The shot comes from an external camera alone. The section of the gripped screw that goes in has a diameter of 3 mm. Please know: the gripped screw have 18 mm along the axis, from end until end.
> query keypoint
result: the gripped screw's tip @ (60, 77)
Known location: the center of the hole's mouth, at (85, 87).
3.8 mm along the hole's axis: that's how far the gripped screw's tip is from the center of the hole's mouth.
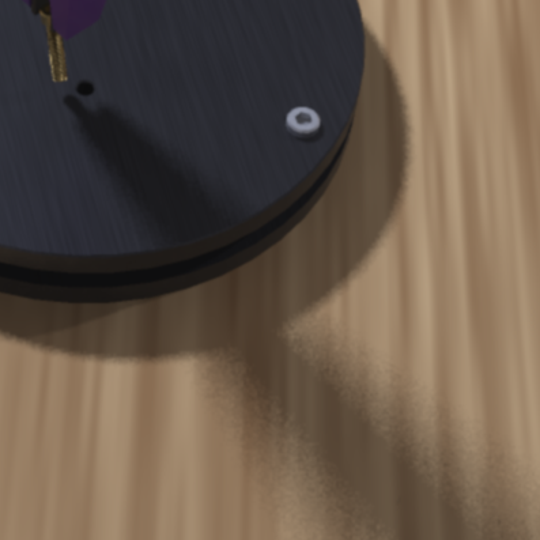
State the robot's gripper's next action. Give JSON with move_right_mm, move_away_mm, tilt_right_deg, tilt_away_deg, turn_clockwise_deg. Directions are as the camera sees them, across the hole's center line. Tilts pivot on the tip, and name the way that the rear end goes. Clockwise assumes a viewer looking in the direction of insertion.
{"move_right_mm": 5.2, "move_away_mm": 0.6, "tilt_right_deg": 7, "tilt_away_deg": -9, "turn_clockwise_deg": 0}
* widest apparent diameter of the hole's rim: 18 px
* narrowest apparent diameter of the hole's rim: 14 px
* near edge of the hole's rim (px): (85, 94)
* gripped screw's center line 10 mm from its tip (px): (55, 40)
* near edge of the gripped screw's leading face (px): (59, 82)
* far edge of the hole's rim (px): (85, 80)
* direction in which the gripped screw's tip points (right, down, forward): [0.09, 0.72, 0.69]
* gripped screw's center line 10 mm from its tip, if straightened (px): (60, 45)
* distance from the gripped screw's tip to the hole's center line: 5.2 mm
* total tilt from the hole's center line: 11°
